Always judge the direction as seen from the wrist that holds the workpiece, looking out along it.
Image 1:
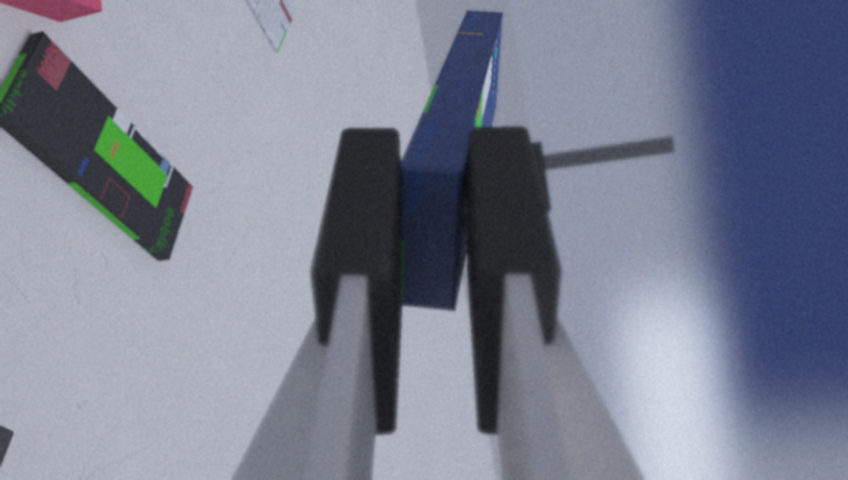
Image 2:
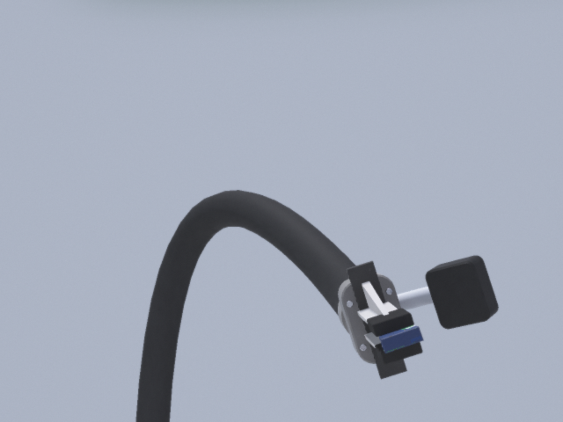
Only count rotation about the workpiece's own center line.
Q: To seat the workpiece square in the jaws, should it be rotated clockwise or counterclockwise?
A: Counterclockwise
